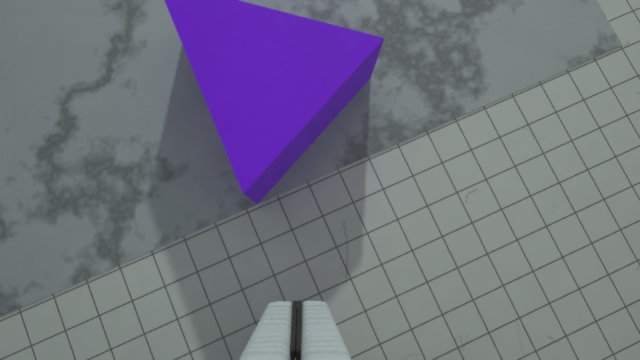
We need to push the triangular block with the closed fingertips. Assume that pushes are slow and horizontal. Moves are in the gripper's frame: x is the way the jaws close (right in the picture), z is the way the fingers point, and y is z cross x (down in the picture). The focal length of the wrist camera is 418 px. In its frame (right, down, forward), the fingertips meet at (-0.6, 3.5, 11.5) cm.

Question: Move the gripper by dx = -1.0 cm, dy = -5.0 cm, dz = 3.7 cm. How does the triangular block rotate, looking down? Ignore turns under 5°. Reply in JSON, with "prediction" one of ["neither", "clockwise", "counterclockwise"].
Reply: {"prediction": "clockwise"}
